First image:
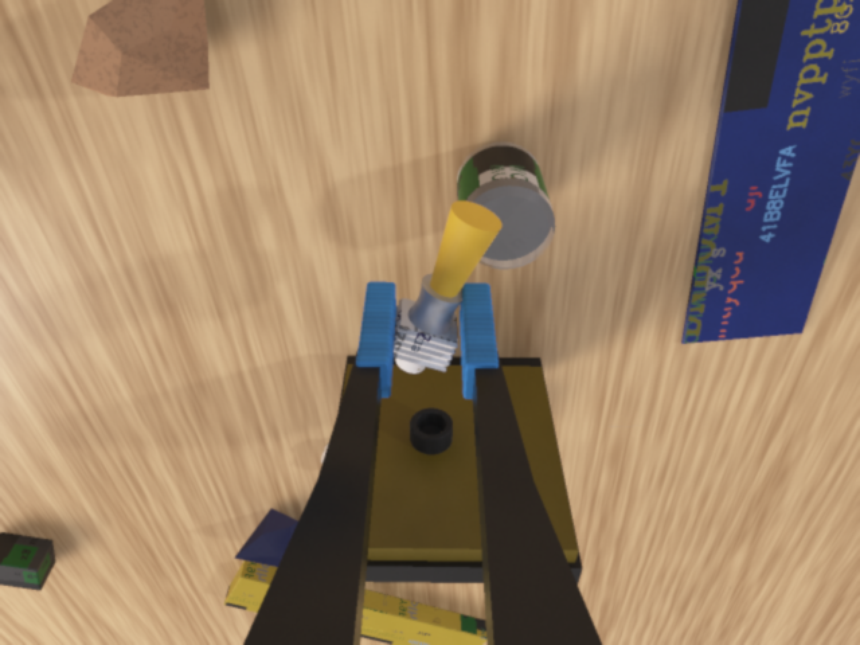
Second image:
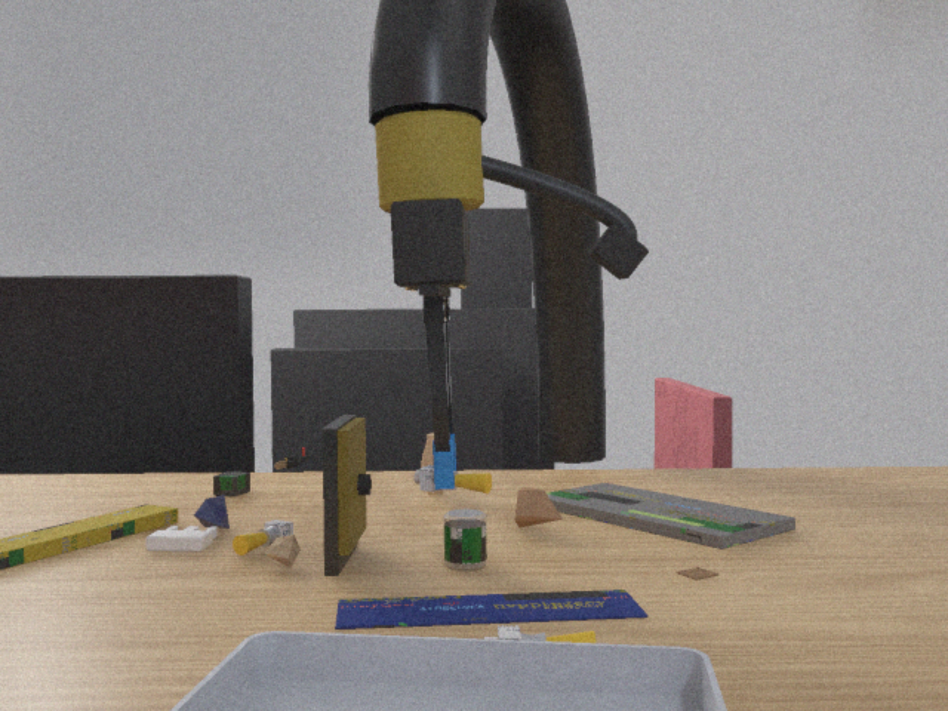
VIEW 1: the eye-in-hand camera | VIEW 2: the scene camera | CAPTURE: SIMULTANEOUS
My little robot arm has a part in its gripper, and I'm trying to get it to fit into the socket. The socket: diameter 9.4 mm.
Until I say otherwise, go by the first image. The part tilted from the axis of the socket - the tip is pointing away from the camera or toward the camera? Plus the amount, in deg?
Toward, 1°
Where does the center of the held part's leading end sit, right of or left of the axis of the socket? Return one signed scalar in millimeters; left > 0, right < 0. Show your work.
Tip at [409, 362], socket at [431, 422]
Gap along the axis ≈ 29.8 mm
Pushed straight in, it lands at [410, 431]
Its miss has a component of 20.8 px left
Scale that way ≈ 3.11 px/mm
Offset = 20.8 / 3.11 = 6.7 mm
So: 6.7
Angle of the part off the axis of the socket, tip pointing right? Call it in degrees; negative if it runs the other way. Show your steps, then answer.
Tip at [409, 362]
50 mm back along its center line: [476, 216]
If it were straight, that would be at [408, 207]
The difference has a component of 68.5 px right
At about 4.14 px/mm, that's 68.5 / 4.14 = 16.5 mm
Its tail end leans asin(16.5 / 50) = 19° that way, so its tip points left
So: -19
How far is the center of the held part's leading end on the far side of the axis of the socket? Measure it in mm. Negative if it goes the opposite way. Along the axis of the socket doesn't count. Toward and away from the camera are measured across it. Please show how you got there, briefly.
The first image: tip at [409, 362], socket at [431, 422]
The second image: tip at [416, 477], socket at [370, 484]
Let g be the gap along the axis, d the offset away from the first image's camera, and s the offset to the right in the first image
s ≈ -6.7 mm
In the first image it looks 17.1 mm out along the axis: 0.67 g + 0.74 d + 0.02 s = 17.1
In the second image it looks 30.3 mm out along the axis: 0.99 g + 0.03 d - 0.14 s = 30.3
Solving: g = 29.8 mm, d = -3.7 mm
So: -3.7
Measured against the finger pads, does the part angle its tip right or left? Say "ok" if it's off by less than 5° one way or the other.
Left
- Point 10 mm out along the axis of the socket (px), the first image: [431, 401]
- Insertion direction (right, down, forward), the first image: [-0.01, 0.78, 0.62]
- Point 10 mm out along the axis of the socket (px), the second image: [385, 484]
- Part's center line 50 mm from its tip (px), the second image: [488, 483]
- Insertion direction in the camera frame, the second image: [-1.00, 0.00, 0.04]
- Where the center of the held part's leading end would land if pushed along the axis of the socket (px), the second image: [371, 476]
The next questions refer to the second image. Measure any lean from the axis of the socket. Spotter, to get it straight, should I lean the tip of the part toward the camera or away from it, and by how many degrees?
Toward the camera, 19°
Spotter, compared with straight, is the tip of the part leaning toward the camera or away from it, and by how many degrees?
Away from the camera, 19°
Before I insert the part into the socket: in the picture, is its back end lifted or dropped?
Dropped
